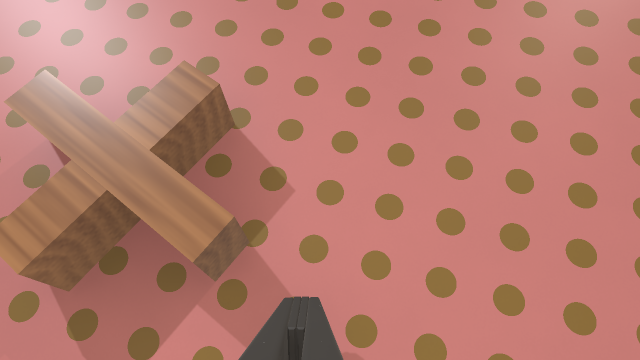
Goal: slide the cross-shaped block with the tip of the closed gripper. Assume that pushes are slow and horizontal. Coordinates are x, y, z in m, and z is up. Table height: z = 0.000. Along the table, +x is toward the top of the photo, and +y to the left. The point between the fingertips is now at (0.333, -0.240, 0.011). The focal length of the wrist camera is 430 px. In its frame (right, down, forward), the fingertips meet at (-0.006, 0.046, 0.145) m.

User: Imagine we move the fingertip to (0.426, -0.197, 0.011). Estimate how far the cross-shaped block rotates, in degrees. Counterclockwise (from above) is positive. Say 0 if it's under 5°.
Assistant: 49
